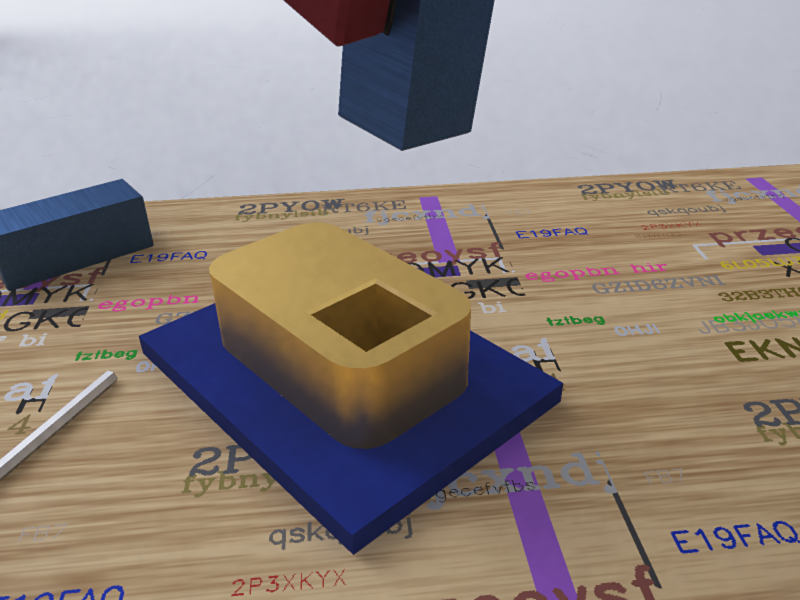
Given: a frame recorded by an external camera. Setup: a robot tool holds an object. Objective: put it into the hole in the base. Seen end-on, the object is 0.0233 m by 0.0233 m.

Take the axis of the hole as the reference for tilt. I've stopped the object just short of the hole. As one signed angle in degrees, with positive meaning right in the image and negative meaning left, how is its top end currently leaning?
7°
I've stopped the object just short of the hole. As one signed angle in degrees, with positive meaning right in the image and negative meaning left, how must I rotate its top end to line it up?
-7°
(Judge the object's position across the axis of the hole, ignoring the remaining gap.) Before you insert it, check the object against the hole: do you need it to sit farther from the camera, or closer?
Closer
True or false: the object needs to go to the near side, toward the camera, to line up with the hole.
True
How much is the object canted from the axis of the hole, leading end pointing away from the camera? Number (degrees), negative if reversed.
3
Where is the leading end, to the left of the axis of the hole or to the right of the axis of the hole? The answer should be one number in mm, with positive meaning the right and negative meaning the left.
10
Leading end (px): (404, 125)
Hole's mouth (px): (371, 312)
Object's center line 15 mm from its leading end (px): (412, 64)
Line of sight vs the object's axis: 69°
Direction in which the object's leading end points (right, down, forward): [-0.11, 0.81, 0.57]
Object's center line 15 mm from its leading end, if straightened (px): (403, 63)
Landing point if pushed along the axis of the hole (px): (406, 301)
